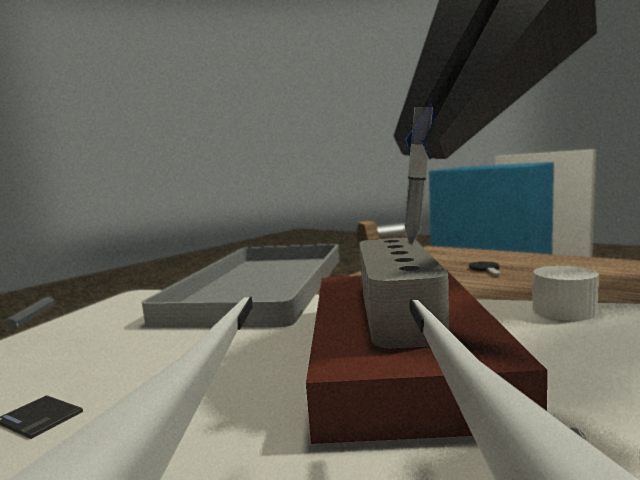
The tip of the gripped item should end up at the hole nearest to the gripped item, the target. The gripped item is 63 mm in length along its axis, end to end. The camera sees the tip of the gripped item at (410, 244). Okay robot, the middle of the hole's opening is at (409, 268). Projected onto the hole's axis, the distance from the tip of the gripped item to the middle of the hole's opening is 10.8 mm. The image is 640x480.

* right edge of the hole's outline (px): (420, 267)
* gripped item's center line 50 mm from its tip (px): (420, 138)
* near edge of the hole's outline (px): (409, 270)
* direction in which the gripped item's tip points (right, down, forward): [-0.04, 0.95, 0.30]
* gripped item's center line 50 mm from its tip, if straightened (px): (406, 138)
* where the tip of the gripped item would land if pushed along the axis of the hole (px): (411, 266)
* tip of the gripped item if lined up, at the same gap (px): (409, 246)

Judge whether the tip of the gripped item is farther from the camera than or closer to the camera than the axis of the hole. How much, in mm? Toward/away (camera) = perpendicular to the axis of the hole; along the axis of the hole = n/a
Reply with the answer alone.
farther, 2.9 mm

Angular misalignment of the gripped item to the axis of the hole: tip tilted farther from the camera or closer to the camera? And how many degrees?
farther, 5.6 degrees
